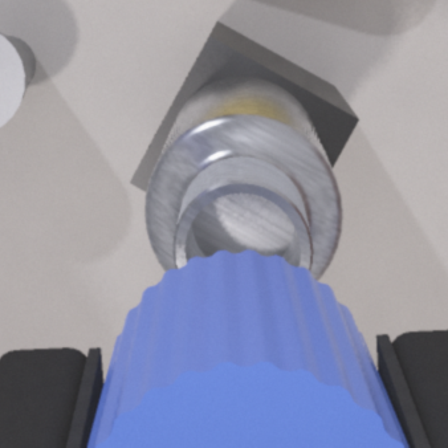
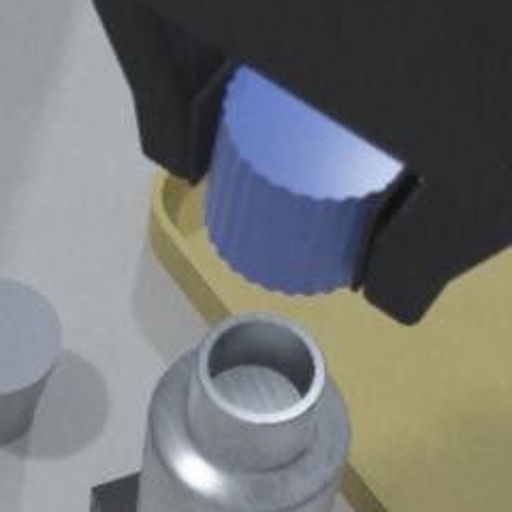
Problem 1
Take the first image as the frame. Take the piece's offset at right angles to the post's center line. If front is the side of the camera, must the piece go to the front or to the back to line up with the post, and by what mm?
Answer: To the back, 1.0 mm.
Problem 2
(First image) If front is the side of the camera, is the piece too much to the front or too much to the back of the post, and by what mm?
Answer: Too much to the front, 1.0 mm.
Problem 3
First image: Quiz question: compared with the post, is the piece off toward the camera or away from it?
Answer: Toward it
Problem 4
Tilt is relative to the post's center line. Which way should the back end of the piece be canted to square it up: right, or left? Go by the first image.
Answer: It should be canted left.
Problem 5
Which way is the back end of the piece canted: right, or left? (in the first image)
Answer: It's canted right.
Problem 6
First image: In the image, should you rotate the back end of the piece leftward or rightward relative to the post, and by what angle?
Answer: Leftward, 2.2°
